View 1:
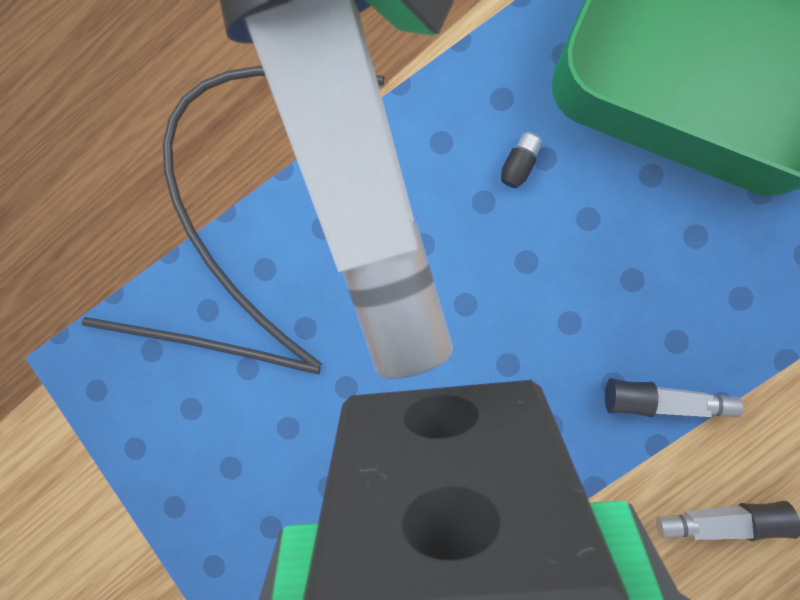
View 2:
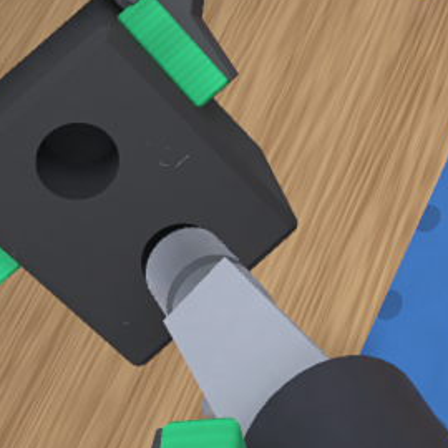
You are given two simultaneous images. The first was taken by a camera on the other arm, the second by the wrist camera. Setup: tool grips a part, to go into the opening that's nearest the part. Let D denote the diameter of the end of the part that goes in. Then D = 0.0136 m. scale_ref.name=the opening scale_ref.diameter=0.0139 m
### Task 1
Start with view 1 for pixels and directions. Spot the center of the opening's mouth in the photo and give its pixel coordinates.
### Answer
(440,415)
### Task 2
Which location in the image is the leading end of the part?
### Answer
(414,360)
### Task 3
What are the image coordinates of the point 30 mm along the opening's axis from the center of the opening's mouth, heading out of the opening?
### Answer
(425,261)
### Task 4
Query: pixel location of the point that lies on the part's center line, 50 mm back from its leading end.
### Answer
(318,52)
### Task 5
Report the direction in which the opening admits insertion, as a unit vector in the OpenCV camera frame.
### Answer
[0.11, 0.92, 0.38]
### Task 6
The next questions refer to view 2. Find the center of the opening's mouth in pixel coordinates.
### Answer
(180,259)
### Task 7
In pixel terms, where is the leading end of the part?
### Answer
(185,266)
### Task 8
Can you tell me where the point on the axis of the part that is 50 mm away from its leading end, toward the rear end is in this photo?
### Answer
(314,429)
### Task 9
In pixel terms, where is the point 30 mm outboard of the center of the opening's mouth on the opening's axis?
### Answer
(195,346)
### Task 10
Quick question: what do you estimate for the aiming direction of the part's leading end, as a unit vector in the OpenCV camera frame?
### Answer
[-0.44, -0.17, 0.88]
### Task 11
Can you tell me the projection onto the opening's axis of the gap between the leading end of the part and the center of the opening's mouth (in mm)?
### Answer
14 mm
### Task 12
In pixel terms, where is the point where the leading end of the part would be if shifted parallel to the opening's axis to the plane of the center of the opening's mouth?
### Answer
(179,231)
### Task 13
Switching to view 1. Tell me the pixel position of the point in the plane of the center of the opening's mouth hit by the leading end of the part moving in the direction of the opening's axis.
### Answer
(422,430)
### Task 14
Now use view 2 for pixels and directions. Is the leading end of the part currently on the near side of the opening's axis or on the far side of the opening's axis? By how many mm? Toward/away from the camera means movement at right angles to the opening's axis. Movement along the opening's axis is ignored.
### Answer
near side, 5 mm
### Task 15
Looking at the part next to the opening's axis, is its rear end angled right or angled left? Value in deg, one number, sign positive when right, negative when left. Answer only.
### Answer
13
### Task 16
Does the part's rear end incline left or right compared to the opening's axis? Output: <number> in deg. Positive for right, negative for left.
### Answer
13
